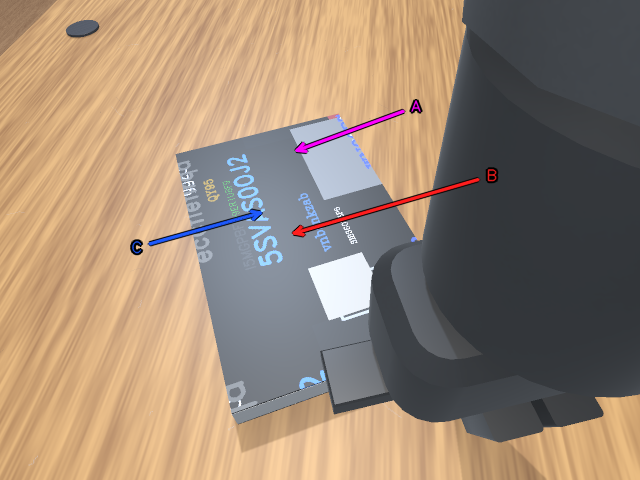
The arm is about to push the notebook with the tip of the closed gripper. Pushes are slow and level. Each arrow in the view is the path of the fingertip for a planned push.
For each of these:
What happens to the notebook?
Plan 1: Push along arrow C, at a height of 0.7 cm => It slides, and turns clockwise by about 15° (seen from above).
